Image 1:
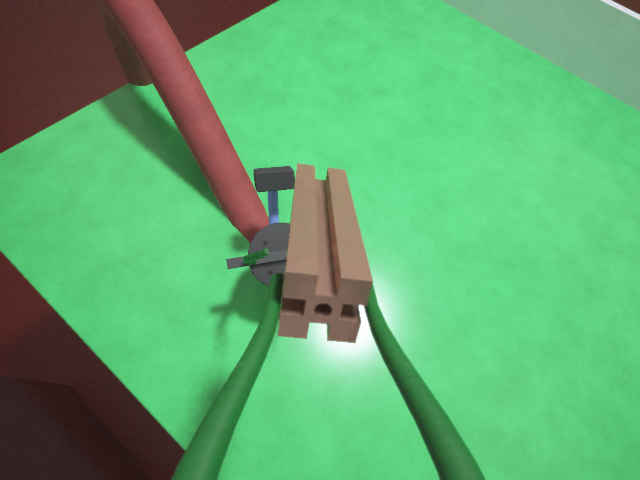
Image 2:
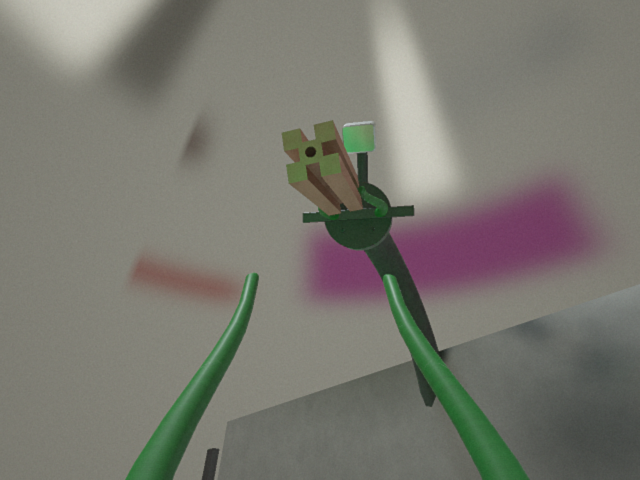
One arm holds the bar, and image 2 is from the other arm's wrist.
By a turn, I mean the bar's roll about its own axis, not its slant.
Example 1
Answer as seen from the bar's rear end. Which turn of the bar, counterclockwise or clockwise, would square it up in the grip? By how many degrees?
Counterclockwise, 7 degrees
